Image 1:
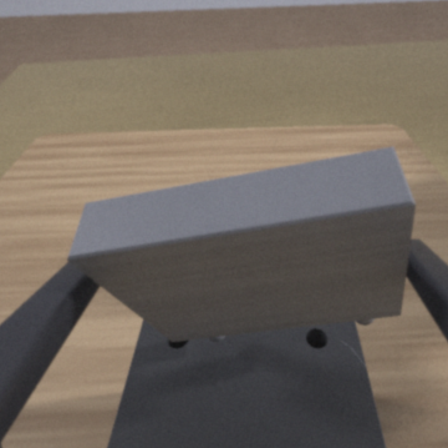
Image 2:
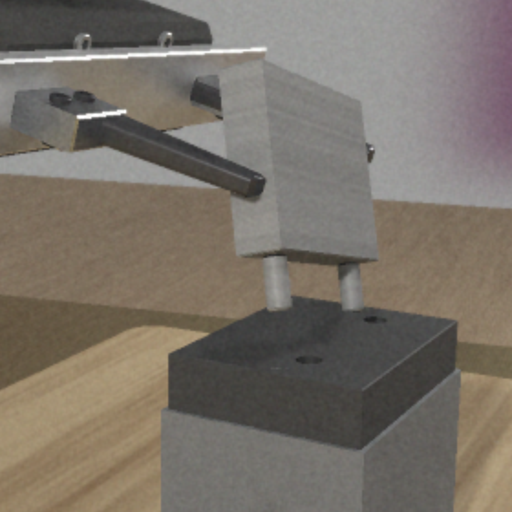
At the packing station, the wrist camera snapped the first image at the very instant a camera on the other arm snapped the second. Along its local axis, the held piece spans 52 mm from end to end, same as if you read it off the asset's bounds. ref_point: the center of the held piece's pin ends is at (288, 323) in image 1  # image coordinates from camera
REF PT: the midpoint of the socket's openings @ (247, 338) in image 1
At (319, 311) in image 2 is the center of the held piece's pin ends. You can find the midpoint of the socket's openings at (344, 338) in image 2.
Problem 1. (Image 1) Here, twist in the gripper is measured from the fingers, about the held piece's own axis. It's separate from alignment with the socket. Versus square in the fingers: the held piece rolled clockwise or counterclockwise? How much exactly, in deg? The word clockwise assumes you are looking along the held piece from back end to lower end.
2° counterclockwise

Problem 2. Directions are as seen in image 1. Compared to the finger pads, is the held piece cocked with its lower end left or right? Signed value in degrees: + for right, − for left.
14

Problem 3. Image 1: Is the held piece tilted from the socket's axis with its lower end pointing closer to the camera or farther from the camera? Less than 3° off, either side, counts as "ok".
farther

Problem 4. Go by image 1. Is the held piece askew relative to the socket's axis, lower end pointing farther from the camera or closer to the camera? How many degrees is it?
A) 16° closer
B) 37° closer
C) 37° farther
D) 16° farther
D

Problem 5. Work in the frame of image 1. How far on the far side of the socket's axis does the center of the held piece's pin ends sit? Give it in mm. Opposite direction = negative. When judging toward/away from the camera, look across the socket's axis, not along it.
-1.3

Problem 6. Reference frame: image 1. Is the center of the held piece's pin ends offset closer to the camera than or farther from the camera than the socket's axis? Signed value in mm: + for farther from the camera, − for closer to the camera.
-1.3
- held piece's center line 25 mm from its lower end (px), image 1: (267, 281)
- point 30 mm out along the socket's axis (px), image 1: (245, 258)
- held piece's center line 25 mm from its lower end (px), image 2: (307, 201)
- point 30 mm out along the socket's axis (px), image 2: (348, 211)
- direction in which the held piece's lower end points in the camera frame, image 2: [0.10, 0.99, -0.13]
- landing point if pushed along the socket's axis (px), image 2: (318, 349)
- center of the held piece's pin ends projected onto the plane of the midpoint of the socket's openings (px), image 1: (286, 344)

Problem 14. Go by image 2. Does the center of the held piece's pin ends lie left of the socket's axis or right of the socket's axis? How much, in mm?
5.9 mm left

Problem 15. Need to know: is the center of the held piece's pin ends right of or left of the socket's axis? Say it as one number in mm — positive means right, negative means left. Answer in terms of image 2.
-5.9
